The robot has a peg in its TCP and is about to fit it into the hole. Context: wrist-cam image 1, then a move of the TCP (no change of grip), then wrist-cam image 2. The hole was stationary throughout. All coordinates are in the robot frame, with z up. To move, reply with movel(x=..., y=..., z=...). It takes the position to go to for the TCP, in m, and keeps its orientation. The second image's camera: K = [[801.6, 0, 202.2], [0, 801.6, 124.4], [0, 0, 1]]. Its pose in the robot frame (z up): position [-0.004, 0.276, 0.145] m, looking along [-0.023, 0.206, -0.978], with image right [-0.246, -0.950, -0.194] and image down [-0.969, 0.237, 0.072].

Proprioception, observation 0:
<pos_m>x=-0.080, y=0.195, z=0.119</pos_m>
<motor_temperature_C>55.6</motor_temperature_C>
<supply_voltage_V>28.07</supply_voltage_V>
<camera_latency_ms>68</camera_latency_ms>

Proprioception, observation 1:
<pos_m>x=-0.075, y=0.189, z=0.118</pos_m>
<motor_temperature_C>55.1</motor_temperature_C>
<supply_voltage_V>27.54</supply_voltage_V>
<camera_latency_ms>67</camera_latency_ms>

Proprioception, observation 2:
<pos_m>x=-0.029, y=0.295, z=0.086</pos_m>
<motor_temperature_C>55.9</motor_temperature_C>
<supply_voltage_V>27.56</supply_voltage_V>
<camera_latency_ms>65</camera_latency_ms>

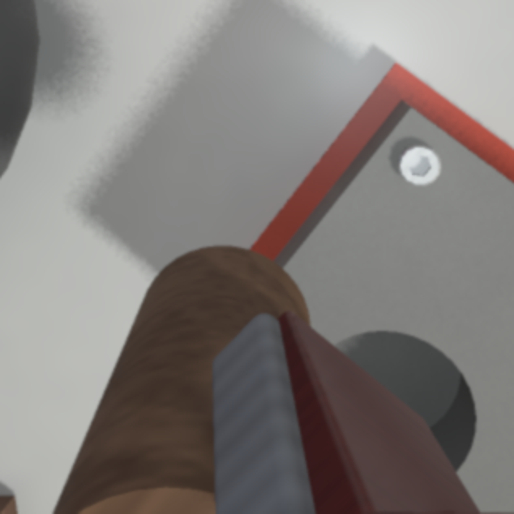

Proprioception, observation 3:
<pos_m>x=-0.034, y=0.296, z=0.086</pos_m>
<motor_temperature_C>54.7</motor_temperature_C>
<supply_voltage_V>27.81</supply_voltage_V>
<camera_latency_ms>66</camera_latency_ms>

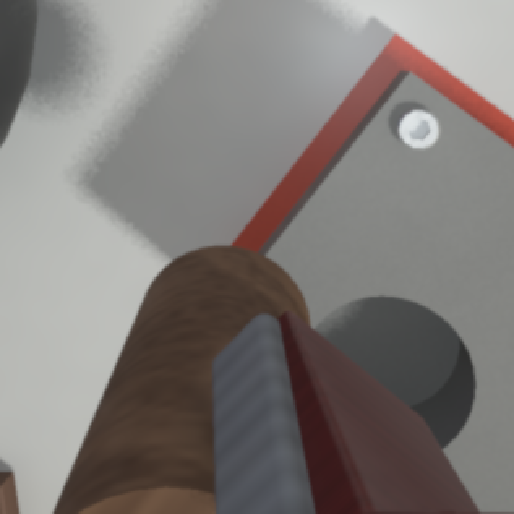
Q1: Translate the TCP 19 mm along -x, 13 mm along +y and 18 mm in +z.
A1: movel(x=-0.053, y=0.309, z=0.104)
